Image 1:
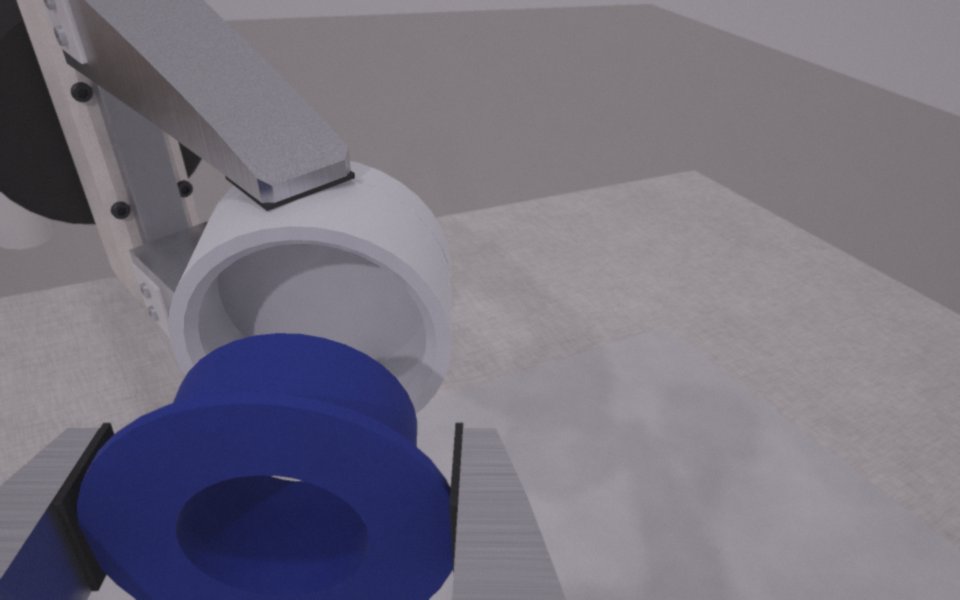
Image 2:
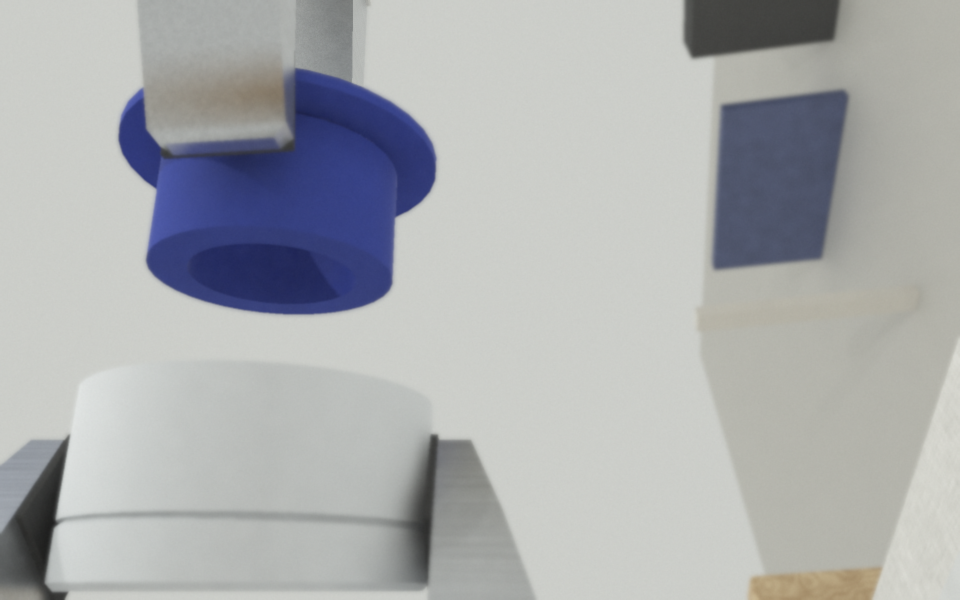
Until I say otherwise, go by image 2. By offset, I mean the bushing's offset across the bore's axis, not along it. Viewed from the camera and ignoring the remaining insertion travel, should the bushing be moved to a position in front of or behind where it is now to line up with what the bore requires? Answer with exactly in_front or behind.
in_front
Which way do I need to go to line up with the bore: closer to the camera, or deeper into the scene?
Closer to the camera.
